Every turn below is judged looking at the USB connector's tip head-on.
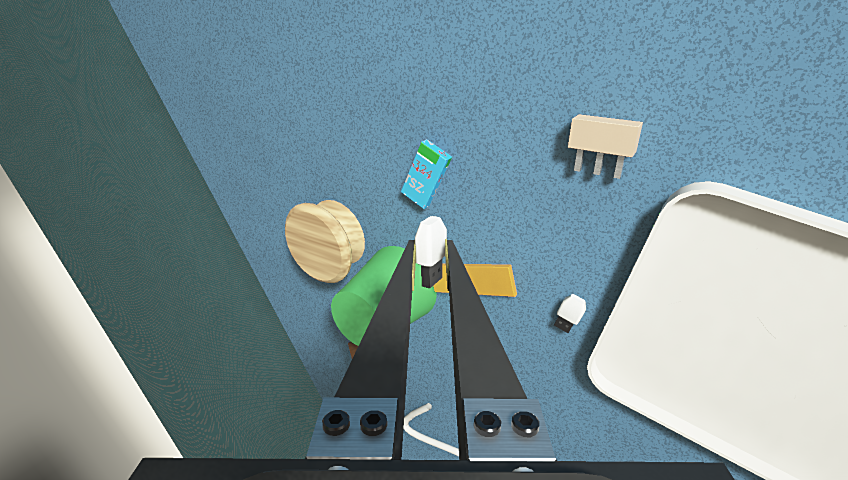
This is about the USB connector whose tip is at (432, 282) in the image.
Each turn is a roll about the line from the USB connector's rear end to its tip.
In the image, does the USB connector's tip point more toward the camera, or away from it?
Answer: Away
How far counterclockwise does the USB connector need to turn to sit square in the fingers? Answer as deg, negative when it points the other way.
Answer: -30
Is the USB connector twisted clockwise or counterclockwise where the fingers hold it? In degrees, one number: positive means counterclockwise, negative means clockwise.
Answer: 30
